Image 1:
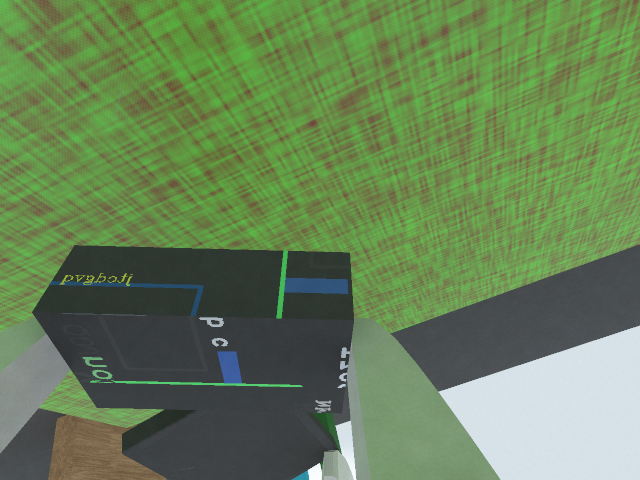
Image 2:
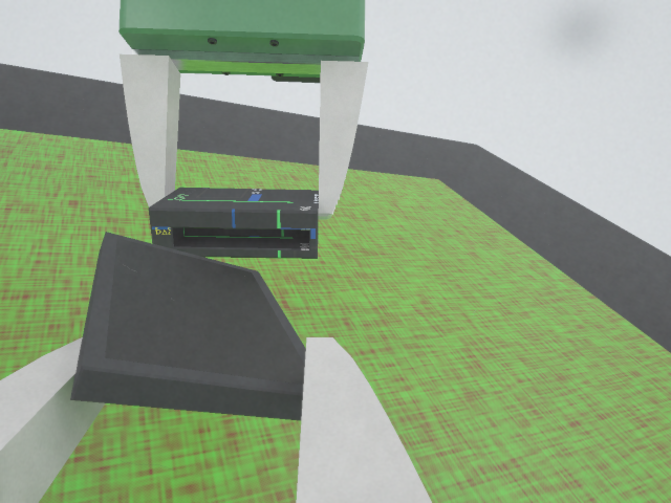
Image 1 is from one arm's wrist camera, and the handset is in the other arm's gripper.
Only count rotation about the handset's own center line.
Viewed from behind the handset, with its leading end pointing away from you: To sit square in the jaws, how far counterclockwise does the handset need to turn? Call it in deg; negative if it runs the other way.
23
